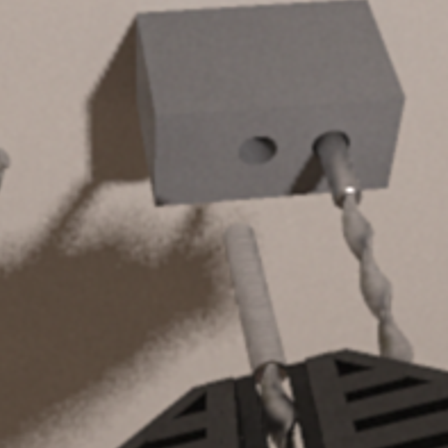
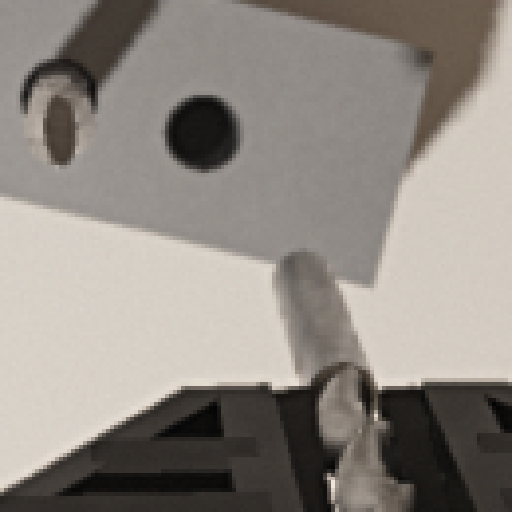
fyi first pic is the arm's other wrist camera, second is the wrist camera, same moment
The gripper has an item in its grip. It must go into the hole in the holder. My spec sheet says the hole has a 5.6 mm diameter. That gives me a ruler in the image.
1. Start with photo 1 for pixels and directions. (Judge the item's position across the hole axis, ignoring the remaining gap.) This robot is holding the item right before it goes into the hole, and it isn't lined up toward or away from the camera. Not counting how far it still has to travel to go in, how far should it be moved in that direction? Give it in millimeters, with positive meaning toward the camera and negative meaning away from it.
-8 mm
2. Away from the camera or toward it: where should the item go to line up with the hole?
Away from it
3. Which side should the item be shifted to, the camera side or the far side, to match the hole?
The far side, 8 mm.
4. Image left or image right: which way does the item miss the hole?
Image left
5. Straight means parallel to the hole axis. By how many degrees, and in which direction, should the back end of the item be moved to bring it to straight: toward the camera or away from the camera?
8°, away from the camera
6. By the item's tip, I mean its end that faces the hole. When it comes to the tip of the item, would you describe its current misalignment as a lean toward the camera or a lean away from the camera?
Away
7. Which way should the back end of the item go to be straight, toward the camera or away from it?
Away from the camera, by 8°.
